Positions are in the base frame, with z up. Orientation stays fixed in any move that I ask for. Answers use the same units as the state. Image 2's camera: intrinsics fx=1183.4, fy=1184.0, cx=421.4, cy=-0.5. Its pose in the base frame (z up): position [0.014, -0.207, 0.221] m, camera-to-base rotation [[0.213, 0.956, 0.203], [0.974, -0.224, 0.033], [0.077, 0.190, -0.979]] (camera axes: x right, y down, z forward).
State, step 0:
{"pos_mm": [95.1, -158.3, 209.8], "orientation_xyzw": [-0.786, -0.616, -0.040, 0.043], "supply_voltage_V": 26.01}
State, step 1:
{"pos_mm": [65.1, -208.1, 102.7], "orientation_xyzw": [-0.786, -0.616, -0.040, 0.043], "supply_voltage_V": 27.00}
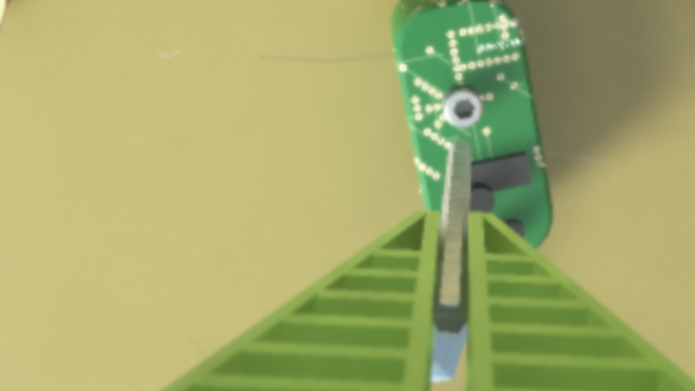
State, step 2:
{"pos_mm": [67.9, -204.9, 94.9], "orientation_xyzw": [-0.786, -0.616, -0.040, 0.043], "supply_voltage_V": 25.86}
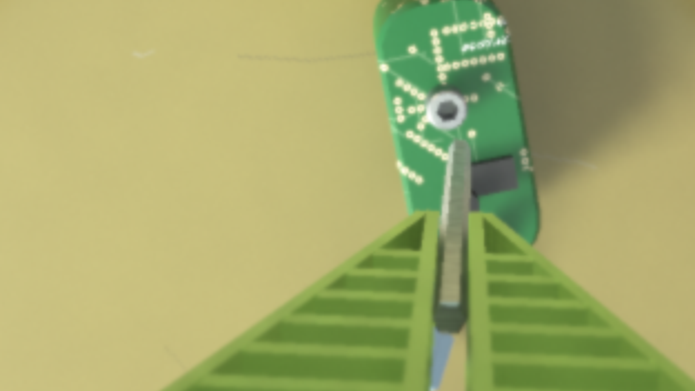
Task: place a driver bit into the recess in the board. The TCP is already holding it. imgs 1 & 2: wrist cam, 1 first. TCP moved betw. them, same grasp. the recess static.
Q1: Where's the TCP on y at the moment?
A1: -204.9 mm
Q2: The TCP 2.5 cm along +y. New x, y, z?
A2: [67.9, -179.9, 94.9]
